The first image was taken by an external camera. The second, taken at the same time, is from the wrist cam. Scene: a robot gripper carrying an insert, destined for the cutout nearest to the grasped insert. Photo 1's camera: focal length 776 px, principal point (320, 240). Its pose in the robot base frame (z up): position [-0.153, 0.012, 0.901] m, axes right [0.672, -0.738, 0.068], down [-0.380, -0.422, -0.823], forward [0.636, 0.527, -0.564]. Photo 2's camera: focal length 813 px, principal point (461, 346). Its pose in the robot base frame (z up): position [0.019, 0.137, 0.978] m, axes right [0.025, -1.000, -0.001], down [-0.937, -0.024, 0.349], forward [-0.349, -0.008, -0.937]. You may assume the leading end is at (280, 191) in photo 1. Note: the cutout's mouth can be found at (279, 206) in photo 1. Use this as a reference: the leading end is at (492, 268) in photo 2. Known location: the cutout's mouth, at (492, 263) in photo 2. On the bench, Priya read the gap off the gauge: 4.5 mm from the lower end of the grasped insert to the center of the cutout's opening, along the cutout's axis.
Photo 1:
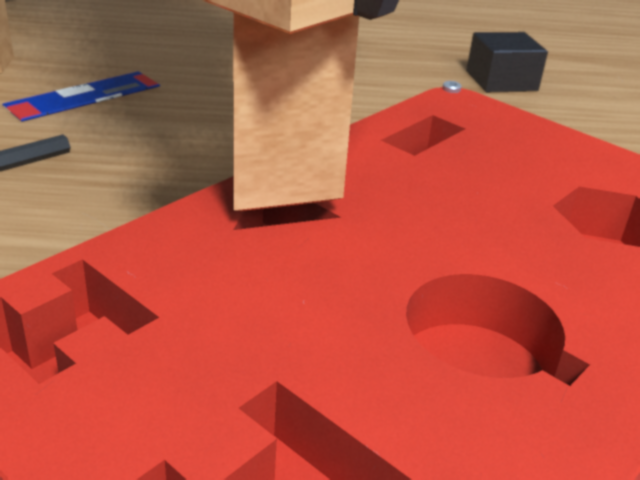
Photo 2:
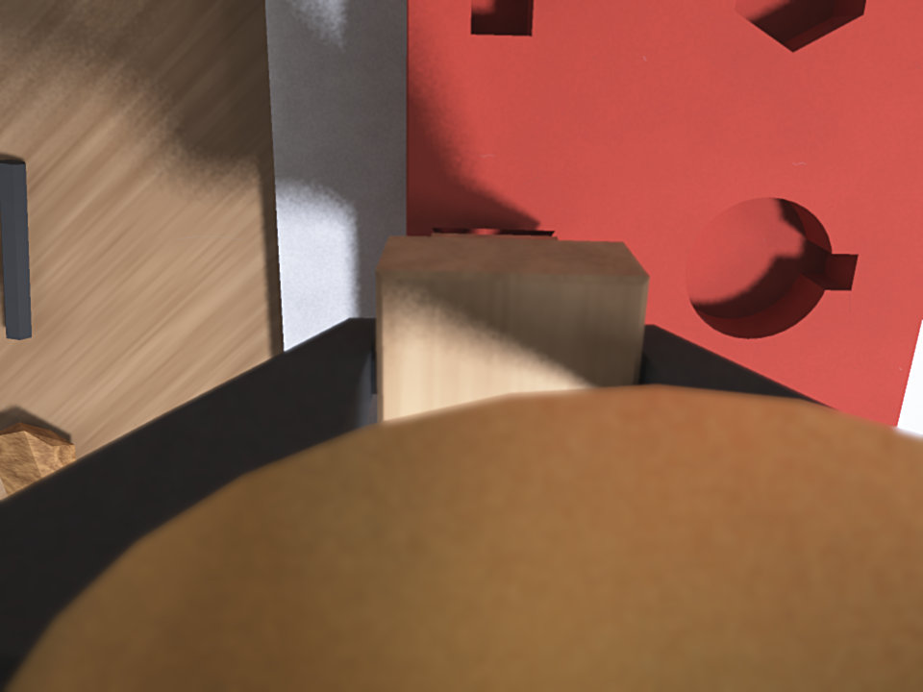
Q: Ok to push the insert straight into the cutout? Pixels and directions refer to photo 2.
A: Yes. It's lined up and straight, so guide it straight in.
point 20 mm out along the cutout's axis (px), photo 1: (283, 137)
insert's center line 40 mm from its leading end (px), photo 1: (286, 39)
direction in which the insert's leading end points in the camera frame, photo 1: [-0.06, 0.83, 0.56]
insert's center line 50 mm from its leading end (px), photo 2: (501, 345)
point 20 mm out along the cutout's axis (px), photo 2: (495, 288)
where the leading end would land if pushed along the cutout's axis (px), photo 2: (492, 263)
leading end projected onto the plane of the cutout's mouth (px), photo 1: (280, 206)
